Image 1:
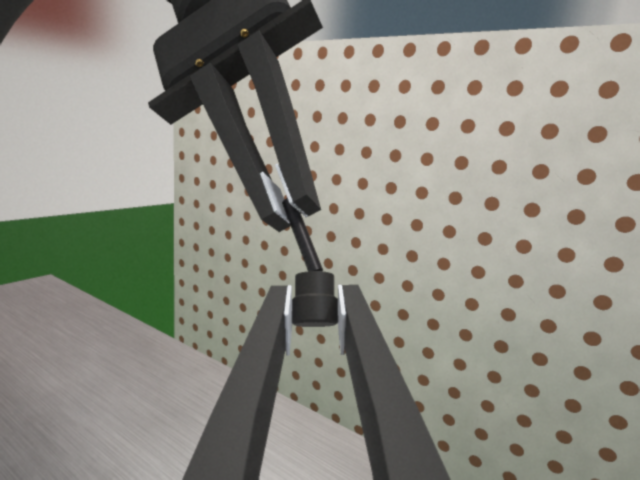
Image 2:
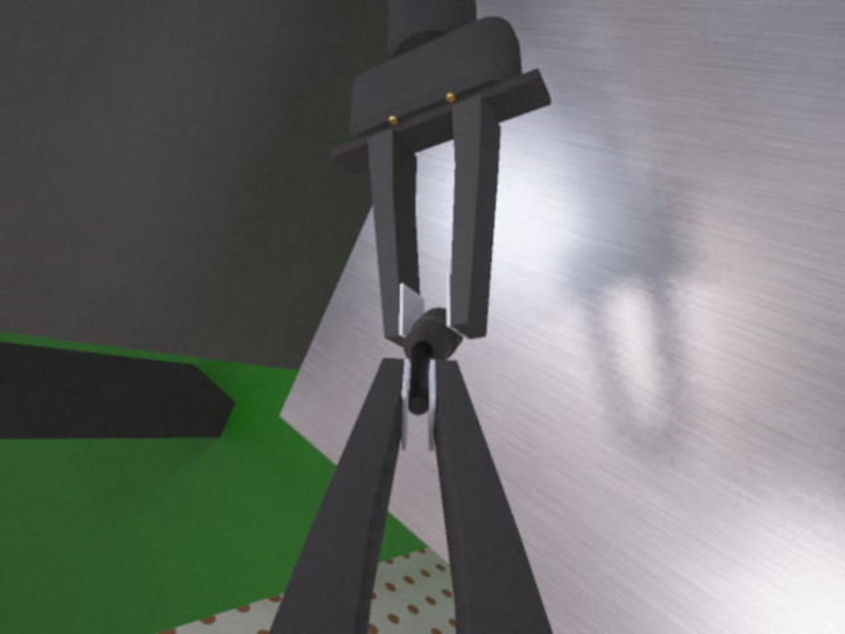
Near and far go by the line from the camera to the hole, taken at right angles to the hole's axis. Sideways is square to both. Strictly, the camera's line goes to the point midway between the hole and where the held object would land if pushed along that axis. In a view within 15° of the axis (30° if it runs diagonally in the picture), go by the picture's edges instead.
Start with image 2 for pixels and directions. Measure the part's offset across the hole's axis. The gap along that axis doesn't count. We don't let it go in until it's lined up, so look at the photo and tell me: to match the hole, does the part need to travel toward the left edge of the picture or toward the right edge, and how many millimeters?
Toward the right edge, 1.3 mm
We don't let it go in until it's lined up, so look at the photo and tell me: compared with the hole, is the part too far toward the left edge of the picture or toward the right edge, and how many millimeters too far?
Toward the left edge, 1.3 mm
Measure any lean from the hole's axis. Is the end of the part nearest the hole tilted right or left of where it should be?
left
